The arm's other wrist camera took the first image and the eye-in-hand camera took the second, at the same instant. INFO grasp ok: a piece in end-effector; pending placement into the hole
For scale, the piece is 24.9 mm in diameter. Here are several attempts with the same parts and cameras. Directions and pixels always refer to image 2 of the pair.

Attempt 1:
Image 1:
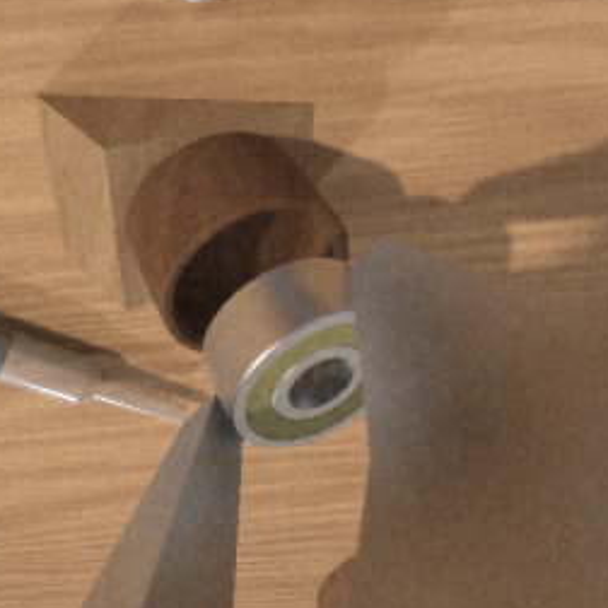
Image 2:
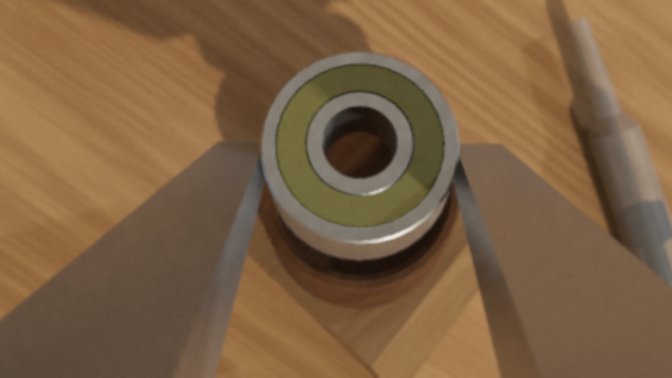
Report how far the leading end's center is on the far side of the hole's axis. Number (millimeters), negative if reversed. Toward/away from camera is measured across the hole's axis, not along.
0.1

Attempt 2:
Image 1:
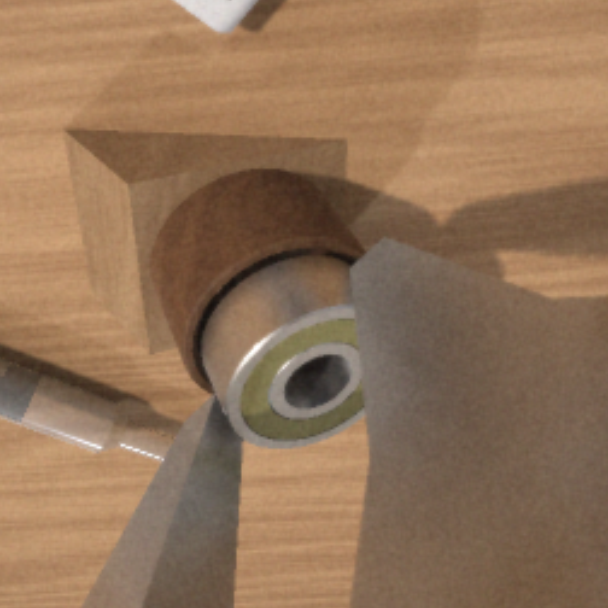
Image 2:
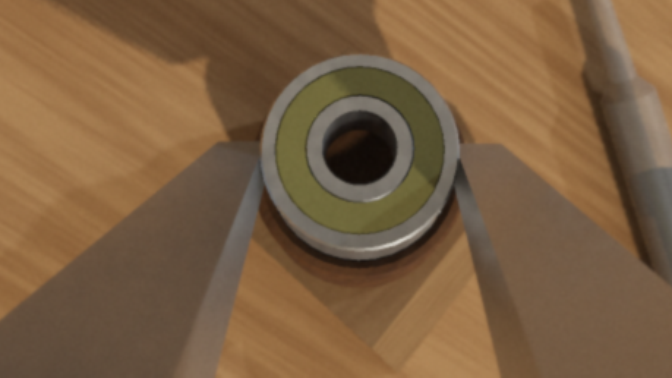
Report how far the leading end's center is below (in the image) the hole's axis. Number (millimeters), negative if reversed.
0.0

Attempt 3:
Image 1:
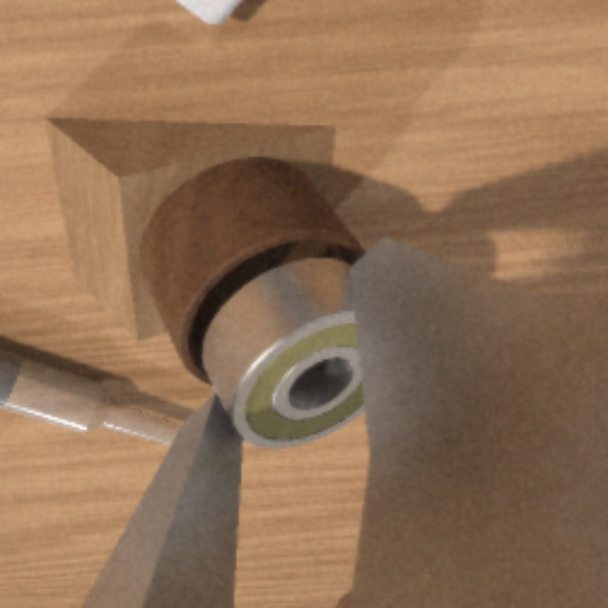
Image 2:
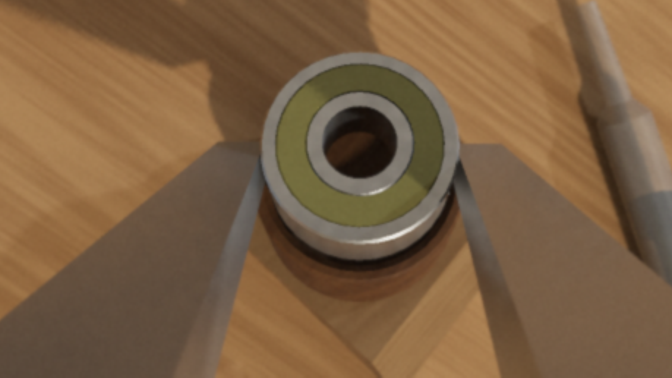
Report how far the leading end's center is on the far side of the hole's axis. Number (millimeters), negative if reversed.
0.0

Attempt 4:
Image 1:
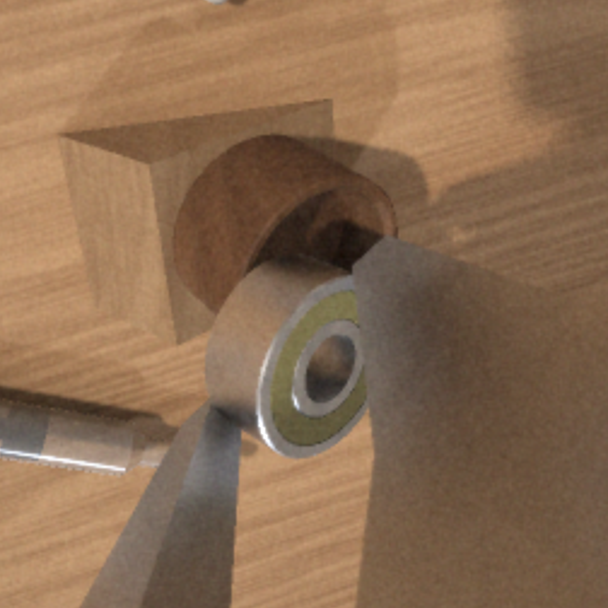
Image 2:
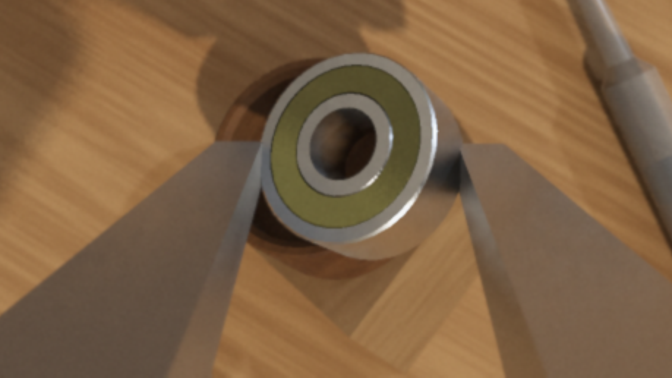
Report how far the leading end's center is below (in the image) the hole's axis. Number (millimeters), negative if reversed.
3.8

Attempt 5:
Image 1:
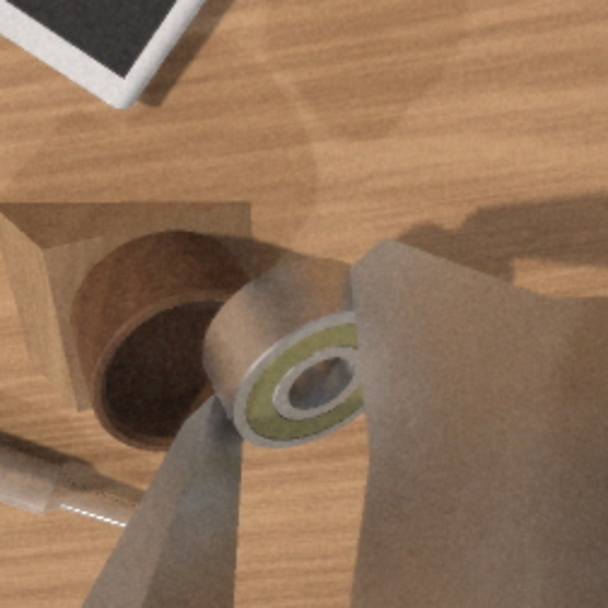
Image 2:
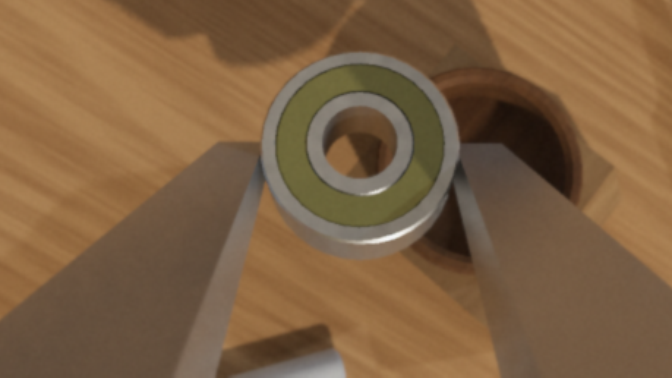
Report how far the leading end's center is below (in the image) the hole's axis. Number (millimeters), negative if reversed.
0.8
